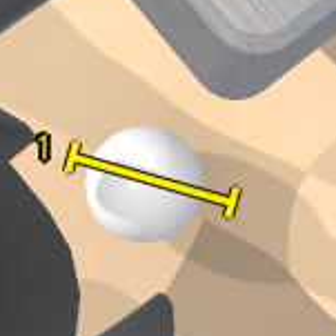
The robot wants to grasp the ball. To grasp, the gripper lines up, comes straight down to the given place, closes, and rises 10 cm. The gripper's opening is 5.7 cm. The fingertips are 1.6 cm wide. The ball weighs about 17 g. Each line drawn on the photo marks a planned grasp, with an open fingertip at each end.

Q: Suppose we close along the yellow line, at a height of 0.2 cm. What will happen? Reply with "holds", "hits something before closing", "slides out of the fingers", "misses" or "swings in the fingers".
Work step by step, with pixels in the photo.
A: Open fingertips: [72, 156] and [232, 202]
Way in: clear.
The fingers overlap it by 3.5 cm from their tips.
Width at the pads: 3.7 cm
Once gripped, the pads press on it head-on.
Weight: about 17 g
Center of mass: [145, 184], 0.1 cm horizontally from the middle of where it's gripped
The pads can hold that.
Answer: holds
